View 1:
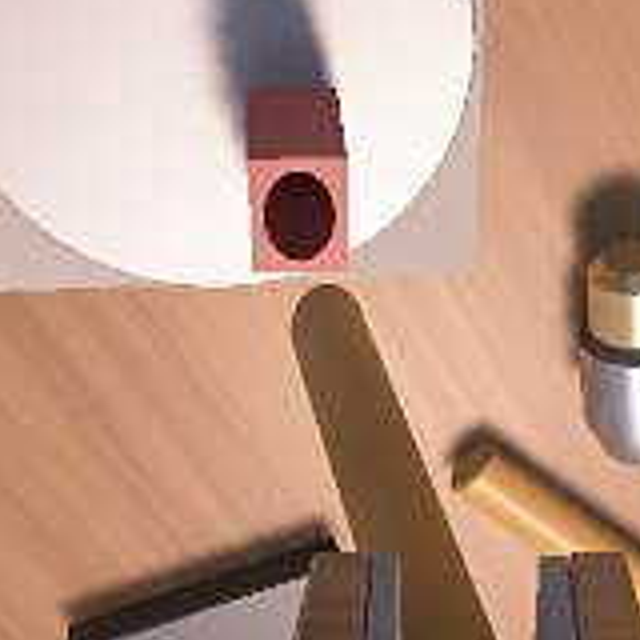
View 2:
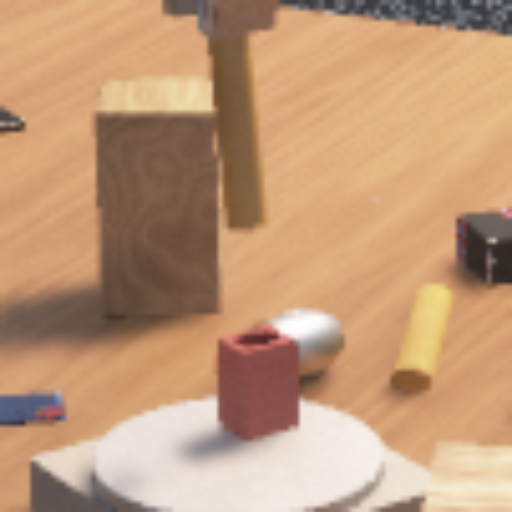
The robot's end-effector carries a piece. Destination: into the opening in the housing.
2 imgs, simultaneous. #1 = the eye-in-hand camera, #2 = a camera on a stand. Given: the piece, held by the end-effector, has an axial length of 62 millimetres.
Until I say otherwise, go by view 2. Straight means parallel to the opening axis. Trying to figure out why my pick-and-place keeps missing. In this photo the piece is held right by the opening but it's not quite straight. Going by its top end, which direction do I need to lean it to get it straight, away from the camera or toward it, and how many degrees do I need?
Toward the camera, 6°
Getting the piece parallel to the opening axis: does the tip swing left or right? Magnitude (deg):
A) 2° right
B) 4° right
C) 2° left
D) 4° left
D
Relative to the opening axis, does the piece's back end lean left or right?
Left
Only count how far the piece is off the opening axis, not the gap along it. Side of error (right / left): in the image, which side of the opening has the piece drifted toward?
Left
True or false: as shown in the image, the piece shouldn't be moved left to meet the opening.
True
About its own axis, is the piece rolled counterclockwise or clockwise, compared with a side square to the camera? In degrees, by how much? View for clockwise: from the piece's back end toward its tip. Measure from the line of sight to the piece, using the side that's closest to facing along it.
Can't tell exactly from this view: somewhere between 0° and 51° counterclockwise. I'd look again from closer, or from another side.
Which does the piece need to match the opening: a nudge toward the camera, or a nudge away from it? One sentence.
It needs a nudge toward the camera.
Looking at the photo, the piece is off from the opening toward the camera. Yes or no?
No
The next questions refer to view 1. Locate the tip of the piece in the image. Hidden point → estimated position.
(326, 327)
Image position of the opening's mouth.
(299, 217)
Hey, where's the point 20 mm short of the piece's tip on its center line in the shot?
(366, 436)
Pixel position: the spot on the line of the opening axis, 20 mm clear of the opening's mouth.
(305, 299)
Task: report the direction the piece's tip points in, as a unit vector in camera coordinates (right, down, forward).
[-0.25, -0.51, 0.82]
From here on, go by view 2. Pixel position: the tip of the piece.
(247, 226)
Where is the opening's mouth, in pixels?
(257, 338)
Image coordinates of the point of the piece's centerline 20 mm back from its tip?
(239, 144)
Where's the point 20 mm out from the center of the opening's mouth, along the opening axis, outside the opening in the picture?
(256, 259)
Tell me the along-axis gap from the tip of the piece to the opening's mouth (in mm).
27.8
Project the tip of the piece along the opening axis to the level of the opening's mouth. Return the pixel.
(249, 337)
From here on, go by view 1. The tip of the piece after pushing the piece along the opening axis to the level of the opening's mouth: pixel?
(315, 208)
